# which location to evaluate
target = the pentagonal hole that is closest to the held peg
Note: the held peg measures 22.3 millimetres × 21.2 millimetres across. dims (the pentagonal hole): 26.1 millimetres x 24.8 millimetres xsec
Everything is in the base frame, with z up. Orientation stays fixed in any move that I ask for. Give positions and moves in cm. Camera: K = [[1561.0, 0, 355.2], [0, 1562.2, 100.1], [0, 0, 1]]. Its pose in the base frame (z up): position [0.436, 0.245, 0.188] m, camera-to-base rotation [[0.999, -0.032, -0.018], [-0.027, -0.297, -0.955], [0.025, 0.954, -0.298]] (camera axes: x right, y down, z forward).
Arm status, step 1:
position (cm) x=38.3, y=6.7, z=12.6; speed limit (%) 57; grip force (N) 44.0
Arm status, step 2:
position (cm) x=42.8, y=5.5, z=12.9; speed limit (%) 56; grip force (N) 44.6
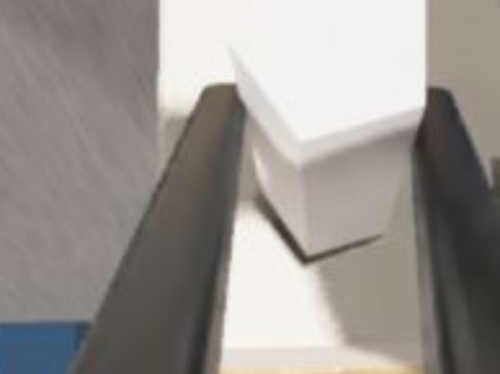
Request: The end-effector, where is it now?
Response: x=42.8, y=5.5, z=12.9
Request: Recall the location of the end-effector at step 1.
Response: x=38.3, y=6.7, z=12.6
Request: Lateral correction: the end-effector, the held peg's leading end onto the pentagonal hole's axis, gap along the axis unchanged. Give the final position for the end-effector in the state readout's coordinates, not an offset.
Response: x=42.5, y=5.5, z=12.2
